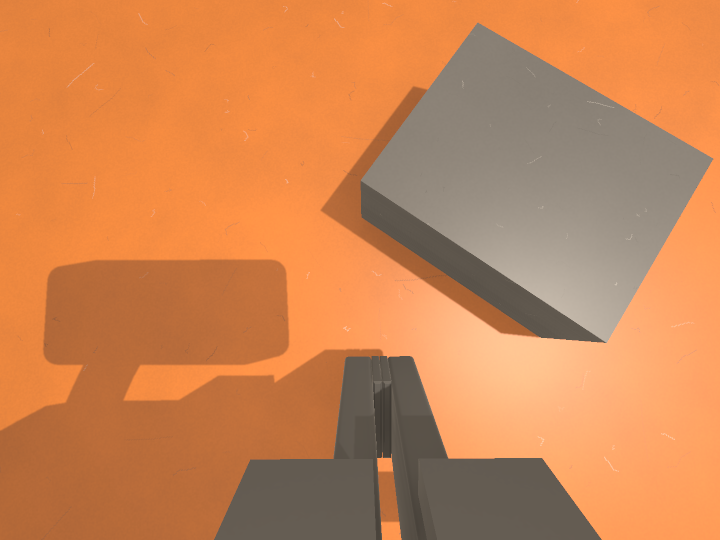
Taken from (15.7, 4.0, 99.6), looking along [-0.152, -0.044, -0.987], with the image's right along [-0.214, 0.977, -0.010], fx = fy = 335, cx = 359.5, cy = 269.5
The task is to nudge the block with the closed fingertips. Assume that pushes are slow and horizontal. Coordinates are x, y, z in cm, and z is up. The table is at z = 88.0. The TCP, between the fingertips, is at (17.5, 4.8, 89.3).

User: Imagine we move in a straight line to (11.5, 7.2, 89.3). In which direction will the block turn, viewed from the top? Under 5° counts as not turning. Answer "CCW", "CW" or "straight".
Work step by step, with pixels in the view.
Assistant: The push goes from (379, 389) to (492, 214).
In the view, it goes mostly up.
The center of mass is at (511, 192).
The push's line passes through the center of mass.
Pushing up, through the center of mass, slides it with almost no turn.
Answer: straight
